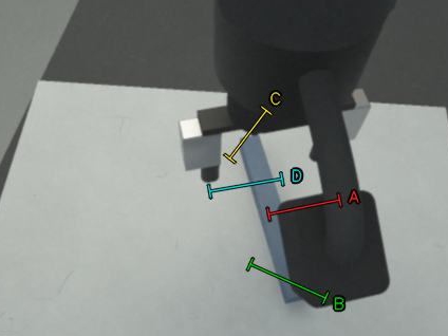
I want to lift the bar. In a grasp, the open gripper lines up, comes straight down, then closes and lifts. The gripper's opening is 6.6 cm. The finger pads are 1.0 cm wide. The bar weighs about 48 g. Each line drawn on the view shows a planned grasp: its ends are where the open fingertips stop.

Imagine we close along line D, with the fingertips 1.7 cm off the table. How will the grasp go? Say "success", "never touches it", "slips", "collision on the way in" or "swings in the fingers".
slips
